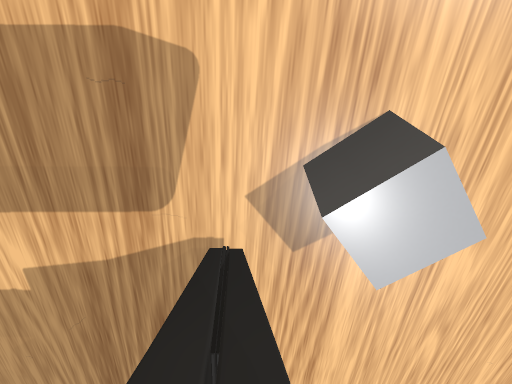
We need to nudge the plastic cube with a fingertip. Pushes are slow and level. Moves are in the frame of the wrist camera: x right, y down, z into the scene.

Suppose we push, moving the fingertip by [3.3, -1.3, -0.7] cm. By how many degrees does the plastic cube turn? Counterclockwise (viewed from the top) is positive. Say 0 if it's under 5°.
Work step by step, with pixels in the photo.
The push goes from [226, 271] to [358, 224].
In the photo, it goes mostly right.
The center of mass is at [383, 197]. Projected to the push's height, it's at [376, 188].
The push's line passes below the center of mass.
Pushing right, below the center of mass, turns it counterclockwise.
Answer: 18
